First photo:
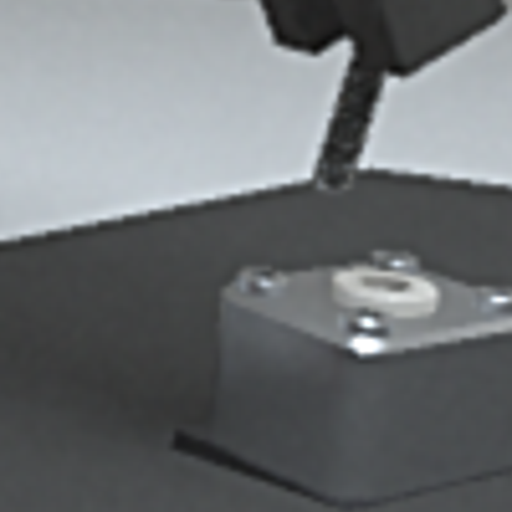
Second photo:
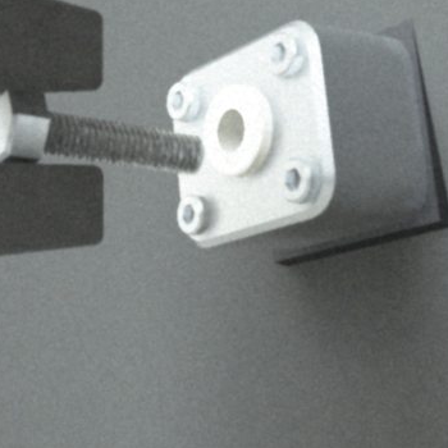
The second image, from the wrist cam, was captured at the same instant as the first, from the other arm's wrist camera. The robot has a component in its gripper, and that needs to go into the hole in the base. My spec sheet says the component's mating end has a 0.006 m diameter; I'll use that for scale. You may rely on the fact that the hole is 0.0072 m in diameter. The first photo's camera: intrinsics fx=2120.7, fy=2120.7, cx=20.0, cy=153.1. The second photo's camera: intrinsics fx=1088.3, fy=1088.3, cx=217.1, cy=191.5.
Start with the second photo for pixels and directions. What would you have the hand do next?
Tilt the component's rear end 3.8 degrees down in the image and 10.2 degrees closer to the camera, pivoting on its tip. Move the component 4.2 mm up in the image and 7.8 mm farther from the camera. Then slide it straight in.
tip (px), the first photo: [329, 187]
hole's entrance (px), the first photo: [385, 283]
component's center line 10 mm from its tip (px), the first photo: [352, 117]
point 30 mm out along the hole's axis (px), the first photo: [412, 64]
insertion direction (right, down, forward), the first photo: [-0.08, 0.97, 0.22]
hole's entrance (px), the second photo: [230, 130]
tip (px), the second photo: [195, 155]
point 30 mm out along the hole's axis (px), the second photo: [62, 114]
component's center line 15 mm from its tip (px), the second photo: [99, 140]
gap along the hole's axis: 12.3 mm
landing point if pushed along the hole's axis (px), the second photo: [260, 160]
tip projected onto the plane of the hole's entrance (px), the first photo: [319, 275]
